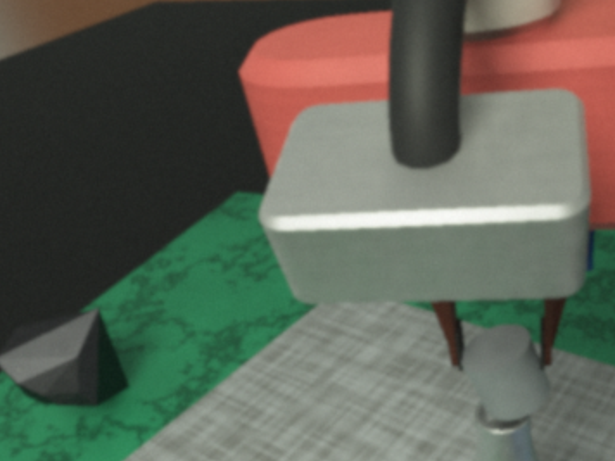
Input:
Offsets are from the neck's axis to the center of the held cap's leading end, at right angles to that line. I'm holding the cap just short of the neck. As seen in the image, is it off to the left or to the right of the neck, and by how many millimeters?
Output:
To the right, 6 mm
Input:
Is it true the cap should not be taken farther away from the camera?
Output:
Yes
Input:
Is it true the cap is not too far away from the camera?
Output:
No
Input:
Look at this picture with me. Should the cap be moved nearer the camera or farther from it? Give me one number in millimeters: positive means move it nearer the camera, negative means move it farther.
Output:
+3 mm
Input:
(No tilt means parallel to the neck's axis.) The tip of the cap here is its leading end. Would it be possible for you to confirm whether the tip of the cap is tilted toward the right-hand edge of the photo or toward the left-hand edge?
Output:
It is tilted toward the right-hand edge.
